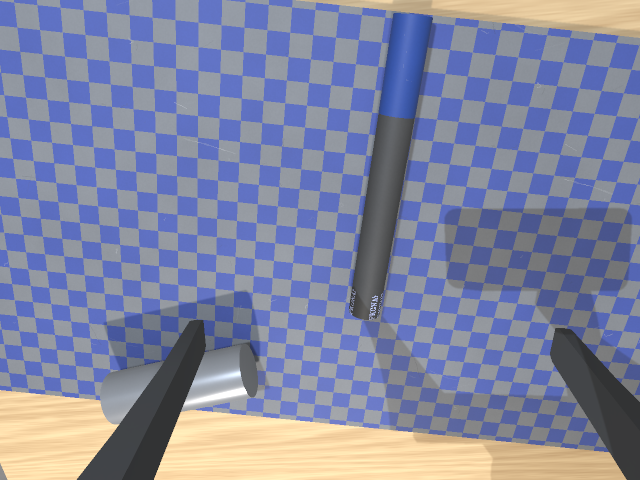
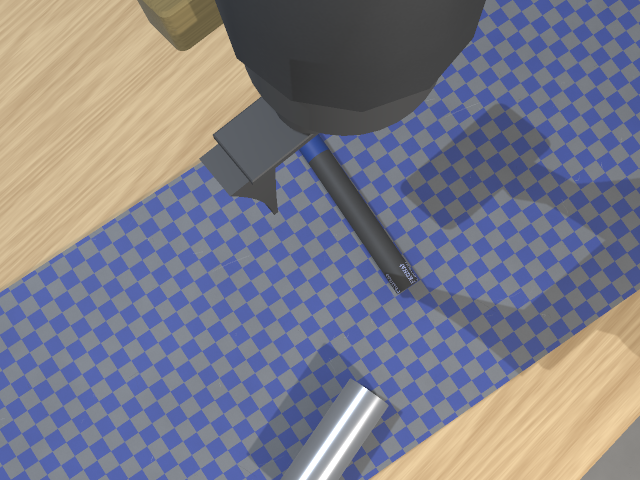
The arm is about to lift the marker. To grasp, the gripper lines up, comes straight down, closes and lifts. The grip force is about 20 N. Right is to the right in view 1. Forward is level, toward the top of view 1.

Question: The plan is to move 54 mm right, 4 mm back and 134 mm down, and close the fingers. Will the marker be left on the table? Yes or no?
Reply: Yes
